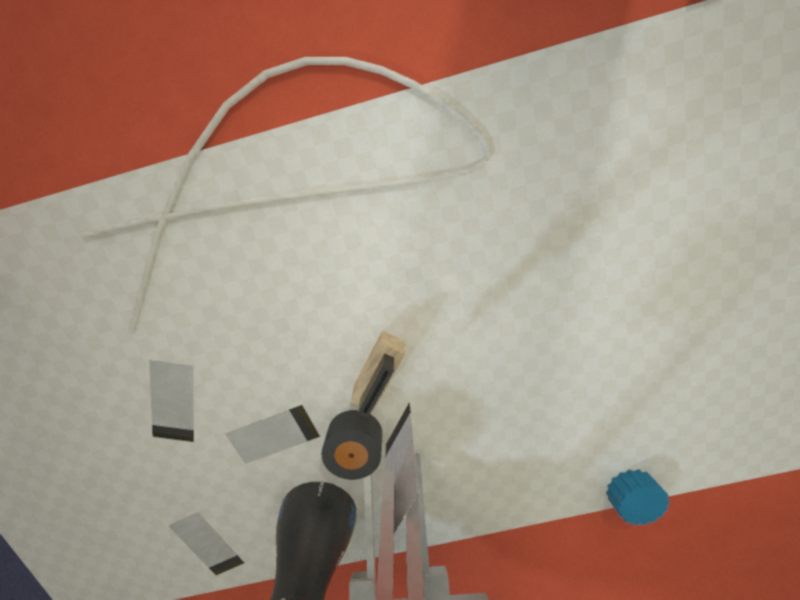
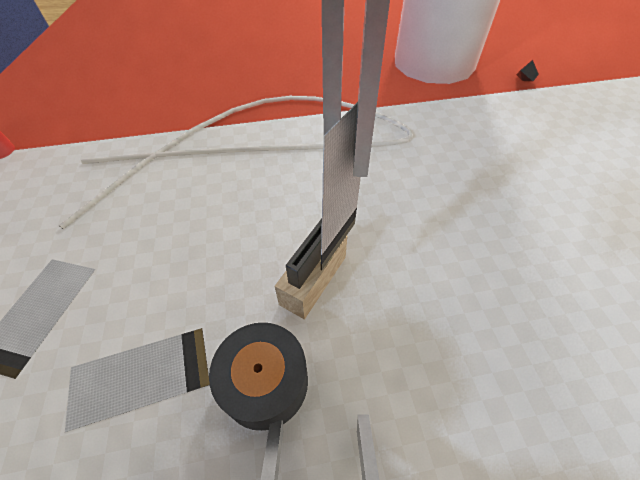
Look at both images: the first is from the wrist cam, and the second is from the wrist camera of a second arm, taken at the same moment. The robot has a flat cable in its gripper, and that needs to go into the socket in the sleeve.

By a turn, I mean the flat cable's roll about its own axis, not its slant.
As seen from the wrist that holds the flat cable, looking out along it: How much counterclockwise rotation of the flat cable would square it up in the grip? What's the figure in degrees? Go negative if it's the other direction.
26
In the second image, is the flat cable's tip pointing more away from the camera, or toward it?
away
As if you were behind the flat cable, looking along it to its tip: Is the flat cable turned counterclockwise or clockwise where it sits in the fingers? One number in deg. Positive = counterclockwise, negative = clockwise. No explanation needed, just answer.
-26
